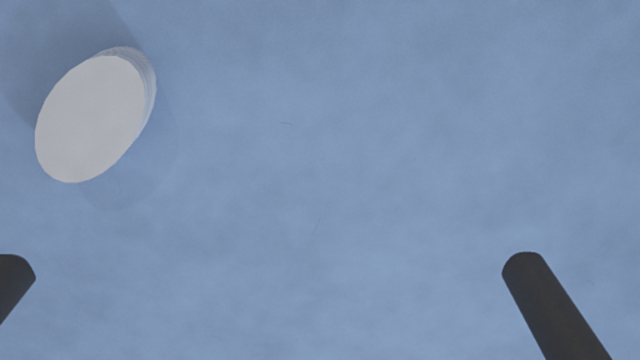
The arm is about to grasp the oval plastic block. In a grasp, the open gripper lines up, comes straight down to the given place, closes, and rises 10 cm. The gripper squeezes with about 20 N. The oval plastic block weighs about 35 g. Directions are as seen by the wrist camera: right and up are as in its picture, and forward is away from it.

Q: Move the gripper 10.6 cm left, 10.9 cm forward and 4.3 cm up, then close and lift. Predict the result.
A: It's held firmly, and lifts cleanly.

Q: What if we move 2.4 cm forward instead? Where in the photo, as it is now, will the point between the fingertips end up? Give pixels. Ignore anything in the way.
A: (281, 245)

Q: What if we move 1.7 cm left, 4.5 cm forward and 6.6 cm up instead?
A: (238, 40)

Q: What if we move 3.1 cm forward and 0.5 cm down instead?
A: (283, 258)

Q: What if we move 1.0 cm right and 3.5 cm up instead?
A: (314, 105)

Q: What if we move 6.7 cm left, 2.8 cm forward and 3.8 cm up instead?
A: (54, 113)

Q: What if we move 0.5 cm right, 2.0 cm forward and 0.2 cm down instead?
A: (298, 255)
